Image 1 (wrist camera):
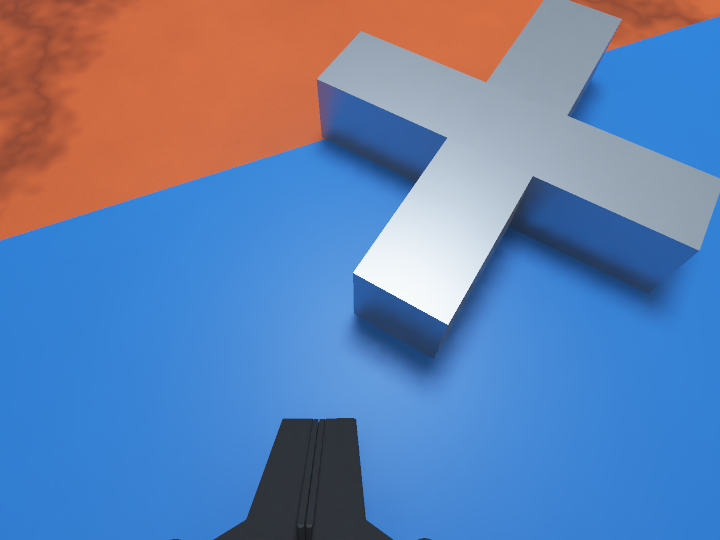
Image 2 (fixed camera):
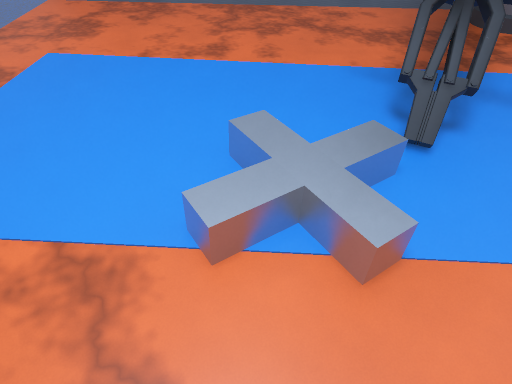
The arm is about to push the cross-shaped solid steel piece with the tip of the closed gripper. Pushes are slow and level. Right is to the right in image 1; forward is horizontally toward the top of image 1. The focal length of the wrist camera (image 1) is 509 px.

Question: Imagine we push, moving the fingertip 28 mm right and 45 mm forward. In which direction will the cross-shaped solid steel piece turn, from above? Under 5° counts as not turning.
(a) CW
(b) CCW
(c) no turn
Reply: c

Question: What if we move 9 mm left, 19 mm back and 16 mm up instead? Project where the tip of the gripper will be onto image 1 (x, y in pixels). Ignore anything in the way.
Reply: [271, 515]

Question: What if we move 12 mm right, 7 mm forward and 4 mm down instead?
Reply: [366, 413]
